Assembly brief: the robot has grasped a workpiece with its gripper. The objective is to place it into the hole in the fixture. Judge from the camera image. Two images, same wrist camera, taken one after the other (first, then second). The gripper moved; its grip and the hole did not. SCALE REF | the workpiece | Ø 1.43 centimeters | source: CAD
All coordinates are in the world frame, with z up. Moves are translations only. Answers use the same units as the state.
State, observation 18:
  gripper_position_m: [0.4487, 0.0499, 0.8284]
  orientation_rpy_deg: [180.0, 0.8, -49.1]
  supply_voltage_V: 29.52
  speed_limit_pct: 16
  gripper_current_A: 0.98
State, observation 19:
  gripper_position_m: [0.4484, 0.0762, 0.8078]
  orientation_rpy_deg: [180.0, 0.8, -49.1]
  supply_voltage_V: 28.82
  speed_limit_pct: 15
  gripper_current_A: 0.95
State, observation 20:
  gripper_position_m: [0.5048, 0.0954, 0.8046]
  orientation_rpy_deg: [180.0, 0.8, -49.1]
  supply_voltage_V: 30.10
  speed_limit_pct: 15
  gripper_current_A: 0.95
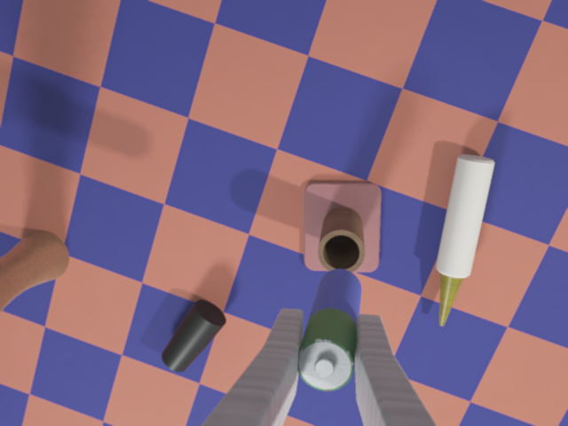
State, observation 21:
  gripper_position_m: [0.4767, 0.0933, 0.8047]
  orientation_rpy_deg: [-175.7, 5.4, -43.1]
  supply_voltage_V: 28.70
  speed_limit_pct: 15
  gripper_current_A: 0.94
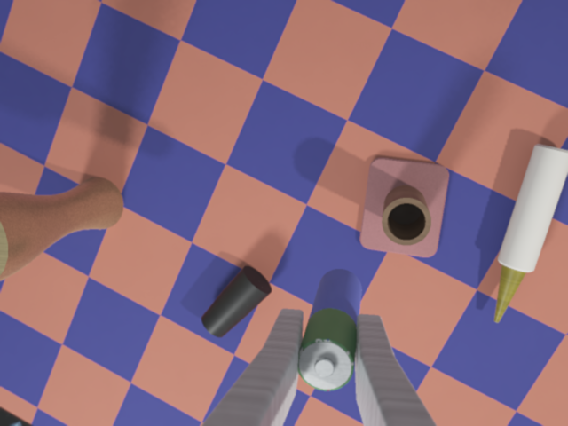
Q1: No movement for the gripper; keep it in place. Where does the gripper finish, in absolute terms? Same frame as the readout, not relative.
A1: [0.4767, 0.0933, 0.8047]
